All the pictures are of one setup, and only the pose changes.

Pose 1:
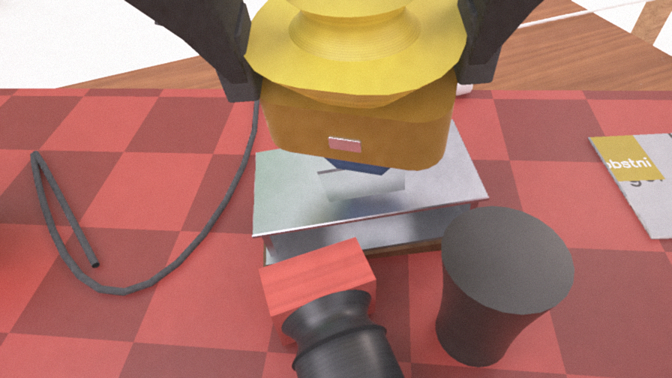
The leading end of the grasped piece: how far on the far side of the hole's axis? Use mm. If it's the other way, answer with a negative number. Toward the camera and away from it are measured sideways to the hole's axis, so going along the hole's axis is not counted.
-1.0
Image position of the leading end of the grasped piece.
(361,162)
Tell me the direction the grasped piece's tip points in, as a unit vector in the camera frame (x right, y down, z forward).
[0.09, 0.58, 0.81]

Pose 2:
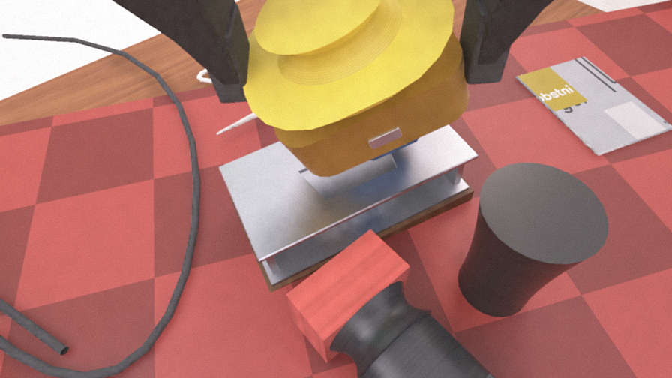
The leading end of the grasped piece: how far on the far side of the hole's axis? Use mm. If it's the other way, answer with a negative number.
9.2
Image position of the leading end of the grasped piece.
(391,141)
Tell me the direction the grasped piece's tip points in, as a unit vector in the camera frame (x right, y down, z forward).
[0.36, 0.39, 0.85]

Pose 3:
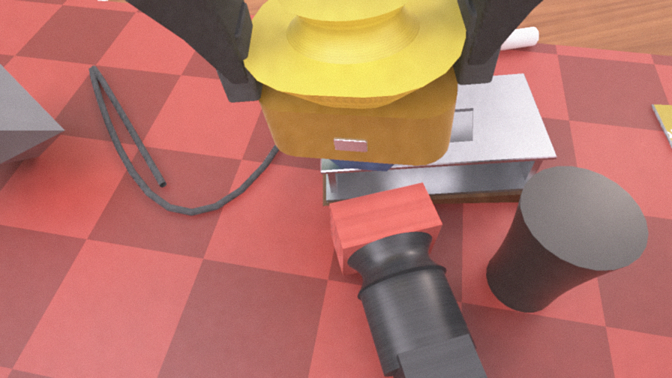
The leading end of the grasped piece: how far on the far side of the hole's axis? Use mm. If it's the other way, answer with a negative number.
-20.7
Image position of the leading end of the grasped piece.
(365,159)
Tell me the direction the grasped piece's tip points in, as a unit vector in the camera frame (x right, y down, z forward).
[0.12, 0.55, 0.83]

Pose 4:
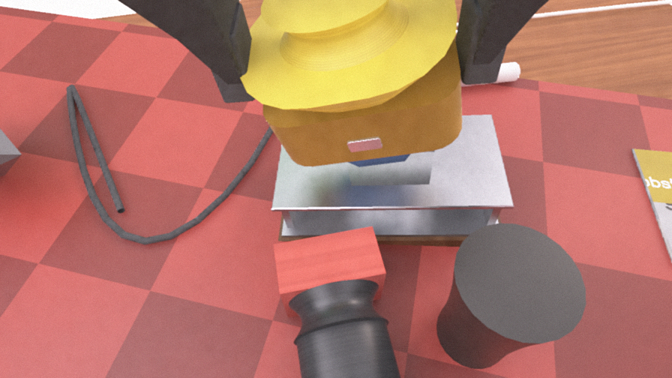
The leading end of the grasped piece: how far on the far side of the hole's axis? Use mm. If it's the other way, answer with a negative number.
0.0
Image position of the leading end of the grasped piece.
(381,154)
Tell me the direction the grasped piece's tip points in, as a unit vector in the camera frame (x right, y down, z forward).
[0.27, 0.50, 0.82]

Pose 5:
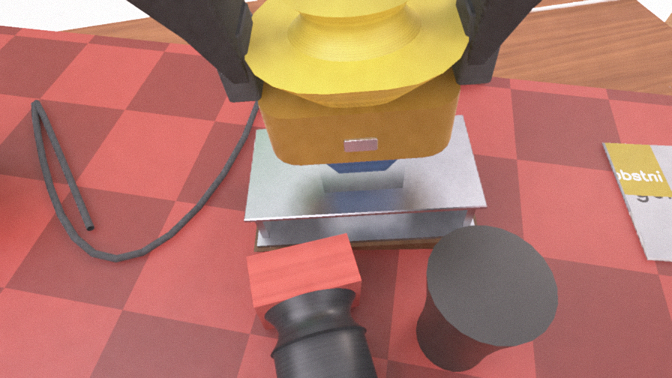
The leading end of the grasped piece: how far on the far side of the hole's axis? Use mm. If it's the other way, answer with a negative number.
0.0
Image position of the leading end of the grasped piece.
(361,162)
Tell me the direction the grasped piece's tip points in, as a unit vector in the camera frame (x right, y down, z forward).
[0.09, 0.58, 0.81]
